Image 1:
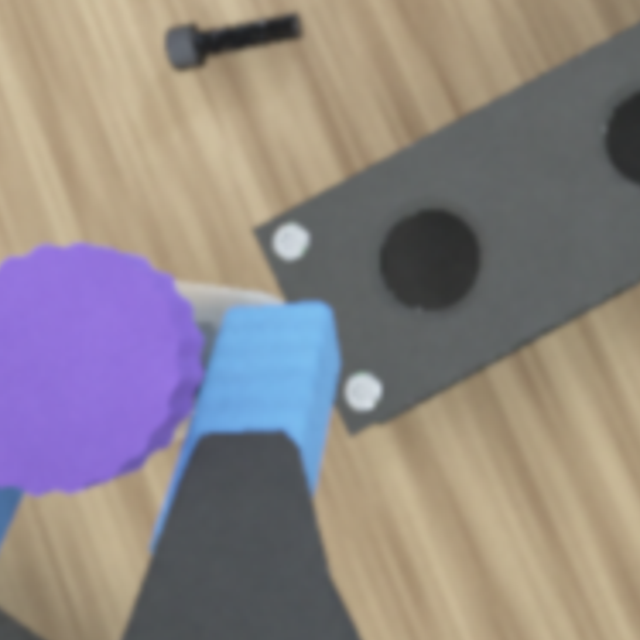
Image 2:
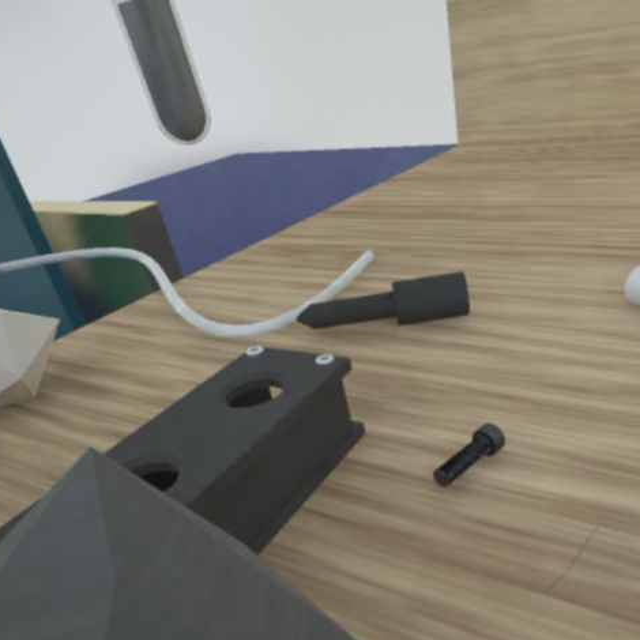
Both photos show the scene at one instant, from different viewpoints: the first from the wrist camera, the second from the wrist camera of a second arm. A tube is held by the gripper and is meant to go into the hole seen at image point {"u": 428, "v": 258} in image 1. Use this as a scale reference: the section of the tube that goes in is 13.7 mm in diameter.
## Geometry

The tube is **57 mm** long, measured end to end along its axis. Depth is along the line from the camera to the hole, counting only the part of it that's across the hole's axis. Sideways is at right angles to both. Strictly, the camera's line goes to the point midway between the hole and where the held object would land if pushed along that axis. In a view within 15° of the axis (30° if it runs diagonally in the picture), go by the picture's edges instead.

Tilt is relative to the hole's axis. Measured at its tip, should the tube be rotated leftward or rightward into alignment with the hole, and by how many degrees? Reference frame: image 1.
Rightward, 3°
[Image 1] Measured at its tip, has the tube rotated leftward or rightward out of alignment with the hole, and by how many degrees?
Leftward, 3°
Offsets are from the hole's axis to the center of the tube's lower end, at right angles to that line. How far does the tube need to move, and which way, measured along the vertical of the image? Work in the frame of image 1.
14.6 mm toward the top
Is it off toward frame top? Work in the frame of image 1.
No
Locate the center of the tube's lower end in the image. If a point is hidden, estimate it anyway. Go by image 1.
[260, 354]
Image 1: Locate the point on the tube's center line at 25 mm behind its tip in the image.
[194, 358]
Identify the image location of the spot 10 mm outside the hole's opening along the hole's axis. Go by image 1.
[418, 255]
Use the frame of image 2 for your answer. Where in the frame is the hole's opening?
[252, 388]
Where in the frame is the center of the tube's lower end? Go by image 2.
[192, 143]
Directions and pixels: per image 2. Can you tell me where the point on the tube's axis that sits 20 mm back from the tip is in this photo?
[162, 56]
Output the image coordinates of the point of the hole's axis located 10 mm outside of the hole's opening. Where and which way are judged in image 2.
[243, 359]
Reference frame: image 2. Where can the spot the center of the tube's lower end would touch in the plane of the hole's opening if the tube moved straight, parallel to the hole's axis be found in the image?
[258, 363]
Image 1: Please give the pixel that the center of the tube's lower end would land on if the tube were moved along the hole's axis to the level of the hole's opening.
[376, 347]
